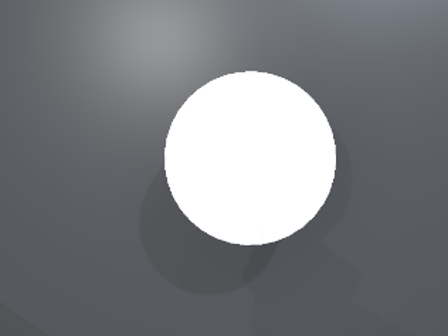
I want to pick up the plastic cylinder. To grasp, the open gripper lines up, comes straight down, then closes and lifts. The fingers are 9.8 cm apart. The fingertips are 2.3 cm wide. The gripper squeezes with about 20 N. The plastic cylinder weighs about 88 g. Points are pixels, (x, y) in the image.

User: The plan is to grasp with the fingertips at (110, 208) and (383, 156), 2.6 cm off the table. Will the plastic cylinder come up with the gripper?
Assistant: Yes
